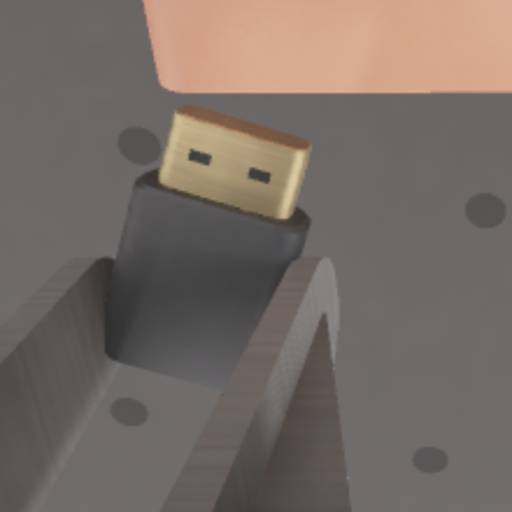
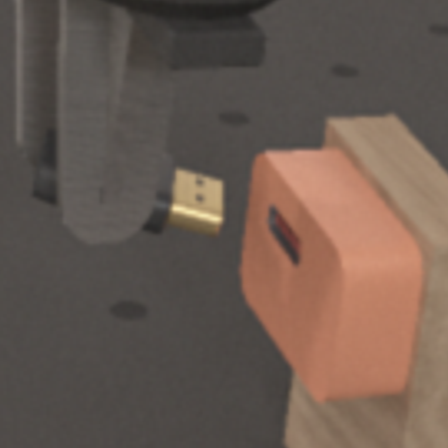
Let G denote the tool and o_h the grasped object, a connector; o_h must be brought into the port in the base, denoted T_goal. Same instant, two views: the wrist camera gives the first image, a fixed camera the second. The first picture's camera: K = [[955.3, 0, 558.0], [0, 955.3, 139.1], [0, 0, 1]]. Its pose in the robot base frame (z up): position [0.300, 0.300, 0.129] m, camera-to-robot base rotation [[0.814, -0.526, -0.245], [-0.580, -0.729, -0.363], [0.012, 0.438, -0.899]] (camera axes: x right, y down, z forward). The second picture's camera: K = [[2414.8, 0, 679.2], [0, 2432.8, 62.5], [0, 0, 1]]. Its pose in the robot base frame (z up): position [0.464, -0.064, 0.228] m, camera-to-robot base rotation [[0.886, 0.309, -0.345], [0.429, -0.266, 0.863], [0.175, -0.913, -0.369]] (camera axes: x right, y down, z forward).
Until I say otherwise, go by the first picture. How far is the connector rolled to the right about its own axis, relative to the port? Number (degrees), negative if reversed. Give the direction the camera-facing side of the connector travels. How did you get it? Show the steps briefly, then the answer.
Across its tip, its midline runs from [178, 106] to [311, 147]
Matched to the port, that would run from [177, 106] to [311, 146]
So it's rolled about 1° to the left
So: -1
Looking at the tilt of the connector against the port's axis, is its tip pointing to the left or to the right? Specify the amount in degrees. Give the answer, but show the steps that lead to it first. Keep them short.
Tip at [245, 126]
30 mm back along its center line: [188, 338]
If it were straight, that would be at [276, 324]
The difference has a component of 86.6 px to the left
At about 7.92 px/mm, that's 86.6 / 7.92 = 10.9 mm
Its back end leans asin(10.9 / 30) = 21° that way, so its tip points to the right
So: 21 degrees right
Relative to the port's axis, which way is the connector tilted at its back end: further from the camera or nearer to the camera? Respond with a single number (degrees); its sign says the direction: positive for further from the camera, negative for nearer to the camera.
-6
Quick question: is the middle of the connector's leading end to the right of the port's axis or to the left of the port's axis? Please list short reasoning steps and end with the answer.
Tip at [245, 126], port at [331, 60]
Gap along the axis ≈ 8.7 mm
Pushed straight in, it lands at [234, 61]
Its miss has a component of 95.7 px to the left
Scale that way ≈ 8.67 px/mm
Offset = 95.7 / 8.67 = 11.0 mm
So: Left
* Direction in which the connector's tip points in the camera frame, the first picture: [0.32, -0.92, -0.23]
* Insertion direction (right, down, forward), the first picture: [0.00, -0.90, -0.44]
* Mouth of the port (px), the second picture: [284, 234]
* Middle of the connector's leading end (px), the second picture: [219, 209]
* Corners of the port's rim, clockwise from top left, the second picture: [270, 199], [302, 242], [298, 271], [266, 227]
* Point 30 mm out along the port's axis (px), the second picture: [125, 247]
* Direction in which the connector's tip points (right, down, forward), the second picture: [0.92, 0.28, 0.29]
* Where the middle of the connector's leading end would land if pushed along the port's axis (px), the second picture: [263, 206]
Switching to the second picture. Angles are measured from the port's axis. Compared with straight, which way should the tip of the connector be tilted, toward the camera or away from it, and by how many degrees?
Away from the camera, 11°
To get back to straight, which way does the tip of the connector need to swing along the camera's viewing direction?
Away from the camera
